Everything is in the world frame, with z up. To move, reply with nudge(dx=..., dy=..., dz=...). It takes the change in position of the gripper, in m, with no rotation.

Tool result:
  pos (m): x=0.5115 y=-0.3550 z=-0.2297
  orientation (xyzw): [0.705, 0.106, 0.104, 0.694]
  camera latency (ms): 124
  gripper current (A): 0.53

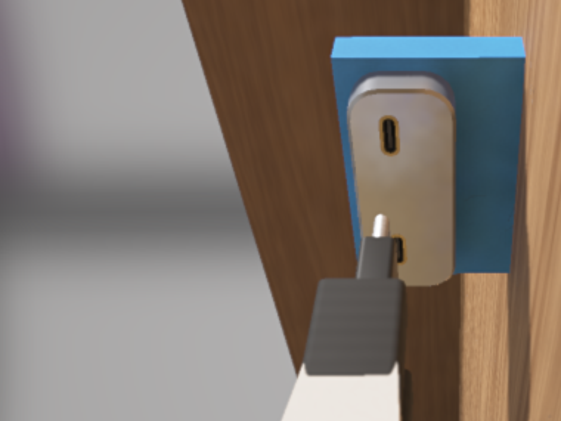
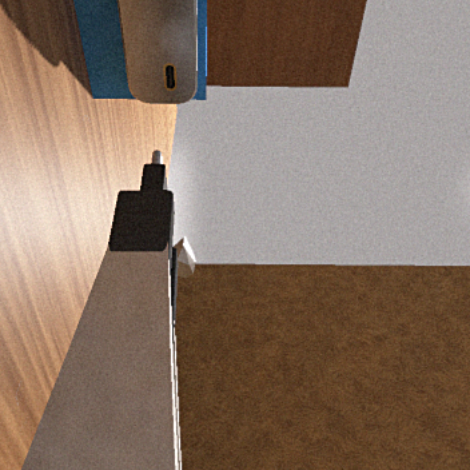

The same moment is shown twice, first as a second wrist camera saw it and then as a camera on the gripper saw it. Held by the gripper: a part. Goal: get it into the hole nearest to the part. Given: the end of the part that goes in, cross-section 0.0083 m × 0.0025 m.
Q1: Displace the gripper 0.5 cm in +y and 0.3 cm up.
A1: nudge(dx=0.0000, dy=0.0050, dz=0.0030)
